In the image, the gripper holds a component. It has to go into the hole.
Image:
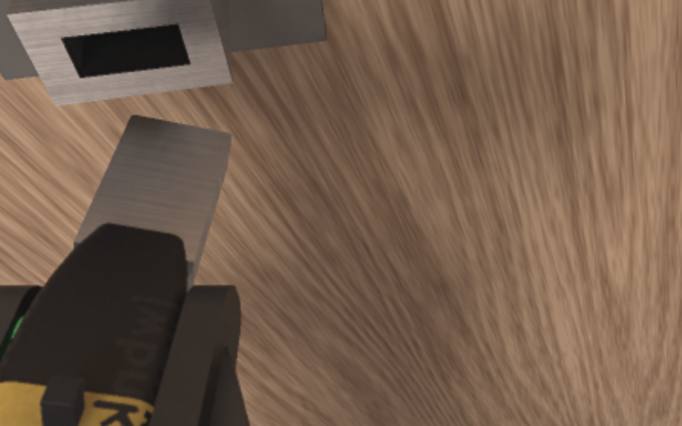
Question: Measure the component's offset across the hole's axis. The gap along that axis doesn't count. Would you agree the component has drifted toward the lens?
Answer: No

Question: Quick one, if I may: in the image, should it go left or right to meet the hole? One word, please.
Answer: left

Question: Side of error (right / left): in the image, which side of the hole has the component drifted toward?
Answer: Right

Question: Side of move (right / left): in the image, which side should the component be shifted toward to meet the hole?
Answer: Left

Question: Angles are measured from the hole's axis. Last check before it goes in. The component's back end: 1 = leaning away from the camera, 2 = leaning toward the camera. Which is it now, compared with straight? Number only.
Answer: 2

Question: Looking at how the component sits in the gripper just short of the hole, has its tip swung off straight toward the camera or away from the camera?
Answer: Its tip has swung 7° away from the camera.

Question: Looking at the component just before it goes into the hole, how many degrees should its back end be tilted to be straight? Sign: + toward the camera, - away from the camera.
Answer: -7°

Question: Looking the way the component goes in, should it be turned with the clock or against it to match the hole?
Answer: Against it

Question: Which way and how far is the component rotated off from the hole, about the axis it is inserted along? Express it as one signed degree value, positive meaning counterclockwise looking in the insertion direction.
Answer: -15°

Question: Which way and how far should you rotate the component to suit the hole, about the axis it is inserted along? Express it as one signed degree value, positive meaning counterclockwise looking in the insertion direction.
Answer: +15°

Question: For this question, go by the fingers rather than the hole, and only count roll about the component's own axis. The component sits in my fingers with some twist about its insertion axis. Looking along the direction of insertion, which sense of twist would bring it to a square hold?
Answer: Counterclockwise

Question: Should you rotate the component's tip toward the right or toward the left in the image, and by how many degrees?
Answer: Toward the left, 13°

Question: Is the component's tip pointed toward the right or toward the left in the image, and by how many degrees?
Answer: Toward the right, 13°

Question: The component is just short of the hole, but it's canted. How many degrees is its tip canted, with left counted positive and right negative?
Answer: -13°
